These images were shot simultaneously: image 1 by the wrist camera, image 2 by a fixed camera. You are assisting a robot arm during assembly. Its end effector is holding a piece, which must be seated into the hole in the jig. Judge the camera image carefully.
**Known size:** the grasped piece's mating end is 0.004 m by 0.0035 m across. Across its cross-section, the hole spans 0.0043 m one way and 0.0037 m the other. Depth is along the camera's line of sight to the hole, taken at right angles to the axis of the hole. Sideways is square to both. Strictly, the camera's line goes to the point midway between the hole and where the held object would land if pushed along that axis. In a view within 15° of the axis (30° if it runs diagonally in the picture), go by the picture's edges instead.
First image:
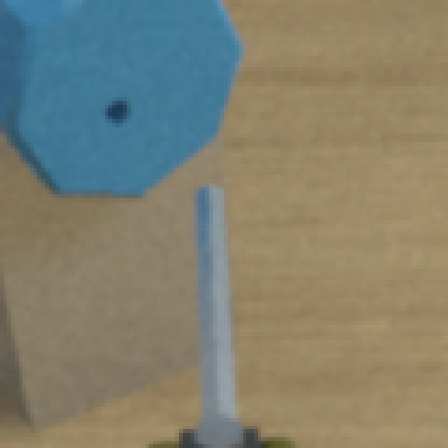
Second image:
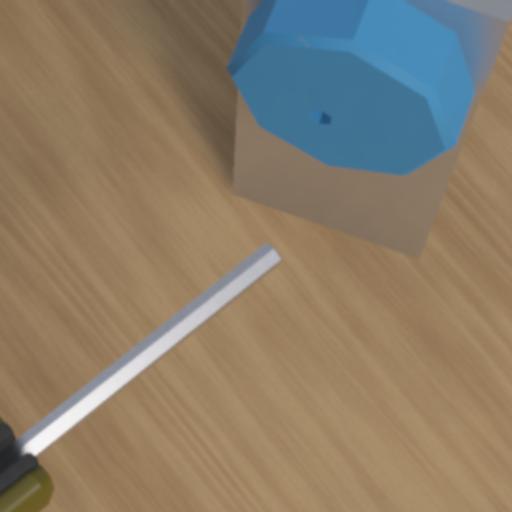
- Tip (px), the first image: (209,196)
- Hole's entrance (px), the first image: (116,113)
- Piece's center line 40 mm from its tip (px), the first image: (218,411)
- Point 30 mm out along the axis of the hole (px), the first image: (226,214)
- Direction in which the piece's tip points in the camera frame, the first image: [-0.06, -0.59, 0.81]
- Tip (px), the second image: (273,252)
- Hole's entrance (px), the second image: (319,116)
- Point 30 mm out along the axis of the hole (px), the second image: (254,282)
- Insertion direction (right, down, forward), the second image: [0.35, -0.88, 0.31]
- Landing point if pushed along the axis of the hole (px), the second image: (325,122)
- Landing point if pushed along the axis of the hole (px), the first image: (124,117)

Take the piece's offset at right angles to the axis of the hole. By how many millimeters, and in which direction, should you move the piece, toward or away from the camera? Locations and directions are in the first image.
1 mm toward the camera

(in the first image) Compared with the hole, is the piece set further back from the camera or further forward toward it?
Further back

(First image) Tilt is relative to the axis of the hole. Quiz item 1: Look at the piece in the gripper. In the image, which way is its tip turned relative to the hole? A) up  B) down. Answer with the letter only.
A

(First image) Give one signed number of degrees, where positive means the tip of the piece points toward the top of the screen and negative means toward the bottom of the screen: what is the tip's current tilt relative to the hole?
23

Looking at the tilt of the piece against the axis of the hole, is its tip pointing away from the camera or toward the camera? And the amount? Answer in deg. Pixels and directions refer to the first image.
Away, 18 deg
